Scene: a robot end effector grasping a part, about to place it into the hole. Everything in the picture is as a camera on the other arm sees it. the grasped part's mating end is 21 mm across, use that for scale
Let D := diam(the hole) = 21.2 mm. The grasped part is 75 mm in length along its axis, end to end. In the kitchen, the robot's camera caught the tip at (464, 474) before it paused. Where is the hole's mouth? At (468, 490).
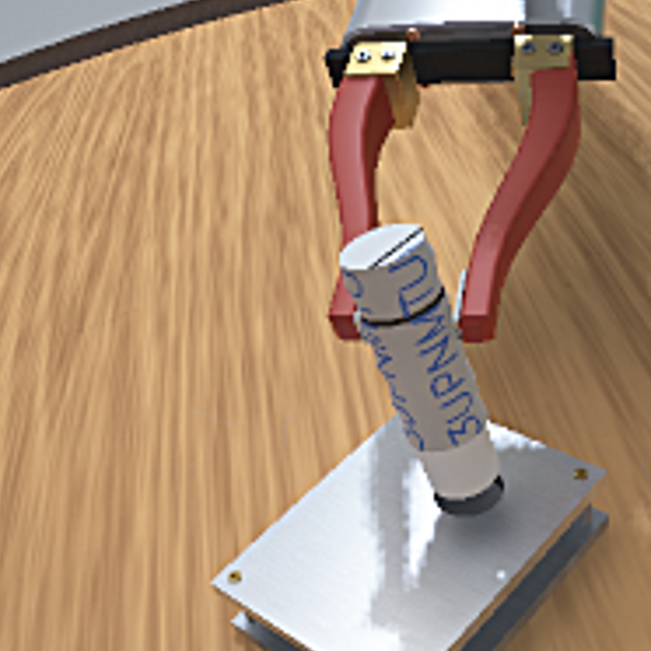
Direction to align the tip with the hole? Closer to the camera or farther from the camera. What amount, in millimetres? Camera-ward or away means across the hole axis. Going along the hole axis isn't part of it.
farther, 5 mm
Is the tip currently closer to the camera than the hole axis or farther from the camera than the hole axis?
closer
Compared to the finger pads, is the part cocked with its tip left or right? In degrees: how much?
right, 9.7°
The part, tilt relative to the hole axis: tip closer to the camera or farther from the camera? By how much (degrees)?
closer, 3.8°
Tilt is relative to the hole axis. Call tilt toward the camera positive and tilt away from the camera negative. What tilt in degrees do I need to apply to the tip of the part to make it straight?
-3.8°
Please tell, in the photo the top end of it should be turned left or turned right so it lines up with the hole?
right
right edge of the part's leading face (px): (498, 464)
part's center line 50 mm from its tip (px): (412, 330)
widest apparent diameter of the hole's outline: 71 px
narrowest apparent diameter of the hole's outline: 50 px
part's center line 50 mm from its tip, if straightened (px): (436, 331)
